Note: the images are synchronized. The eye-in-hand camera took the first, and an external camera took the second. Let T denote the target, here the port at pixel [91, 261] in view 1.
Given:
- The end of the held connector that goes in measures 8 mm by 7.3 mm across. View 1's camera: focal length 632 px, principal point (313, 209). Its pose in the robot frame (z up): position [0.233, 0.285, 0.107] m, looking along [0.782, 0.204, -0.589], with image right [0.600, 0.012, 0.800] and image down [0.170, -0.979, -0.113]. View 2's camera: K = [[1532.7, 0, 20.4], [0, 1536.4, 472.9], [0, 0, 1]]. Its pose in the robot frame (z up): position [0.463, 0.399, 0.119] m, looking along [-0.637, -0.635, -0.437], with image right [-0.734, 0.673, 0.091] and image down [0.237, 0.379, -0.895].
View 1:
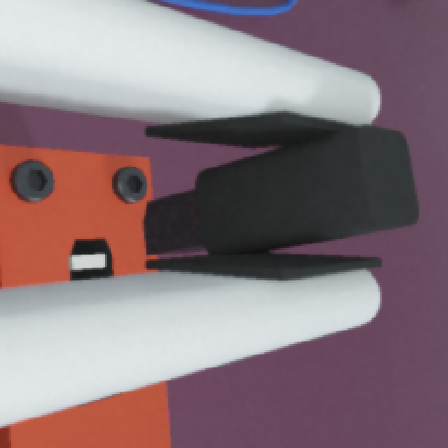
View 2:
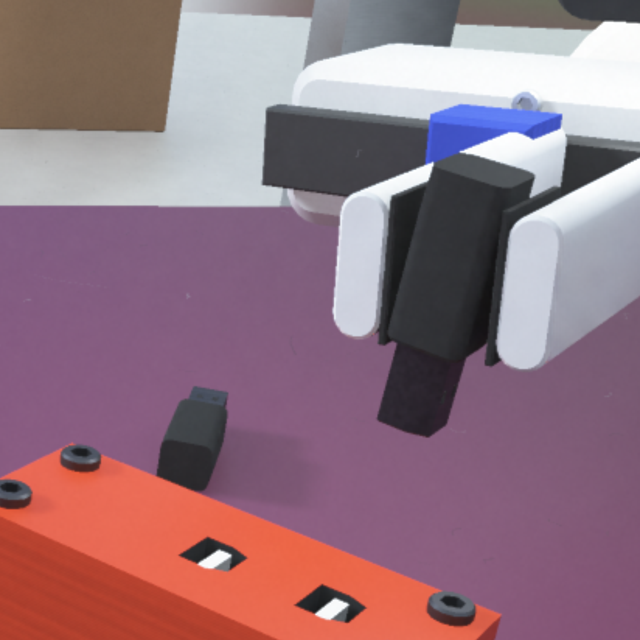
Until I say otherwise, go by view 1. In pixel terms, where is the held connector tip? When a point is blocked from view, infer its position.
(165, 228)
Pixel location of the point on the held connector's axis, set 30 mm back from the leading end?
(346, 186)
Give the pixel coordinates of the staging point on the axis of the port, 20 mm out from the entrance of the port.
(169, 253)
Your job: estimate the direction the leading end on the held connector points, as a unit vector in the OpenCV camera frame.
[-0.80, 0.17, 0.57]
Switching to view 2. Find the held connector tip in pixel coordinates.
(413, 422)
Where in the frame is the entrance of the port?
(332, 604)
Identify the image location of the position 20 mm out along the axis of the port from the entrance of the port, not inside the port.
(359, 478)
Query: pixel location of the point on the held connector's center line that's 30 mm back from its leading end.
(472, 211)
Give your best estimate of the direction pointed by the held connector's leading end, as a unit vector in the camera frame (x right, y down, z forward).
[-0.13, 0.87, 0.48]
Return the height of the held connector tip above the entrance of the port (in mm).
27.3 mm
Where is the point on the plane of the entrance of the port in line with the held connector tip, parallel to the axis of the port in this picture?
(374, 596)
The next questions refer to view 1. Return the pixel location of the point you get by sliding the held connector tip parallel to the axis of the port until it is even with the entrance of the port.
(54, 244)
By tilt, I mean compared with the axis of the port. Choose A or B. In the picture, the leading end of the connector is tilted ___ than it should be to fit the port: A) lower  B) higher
A
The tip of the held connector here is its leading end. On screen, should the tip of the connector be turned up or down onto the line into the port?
up
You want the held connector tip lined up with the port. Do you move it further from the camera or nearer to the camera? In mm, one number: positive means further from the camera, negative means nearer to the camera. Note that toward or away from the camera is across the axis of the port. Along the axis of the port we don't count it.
6.6
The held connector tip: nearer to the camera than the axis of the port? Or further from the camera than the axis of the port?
nearer
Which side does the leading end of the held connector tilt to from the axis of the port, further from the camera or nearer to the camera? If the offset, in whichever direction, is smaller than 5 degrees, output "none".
none
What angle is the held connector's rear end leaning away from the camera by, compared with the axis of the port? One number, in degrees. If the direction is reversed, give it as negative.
1.0
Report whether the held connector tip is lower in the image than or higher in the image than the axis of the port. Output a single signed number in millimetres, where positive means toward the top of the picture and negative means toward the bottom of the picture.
3.6
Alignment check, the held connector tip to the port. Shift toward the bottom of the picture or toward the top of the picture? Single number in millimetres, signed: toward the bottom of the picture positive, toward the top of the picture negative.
3.6
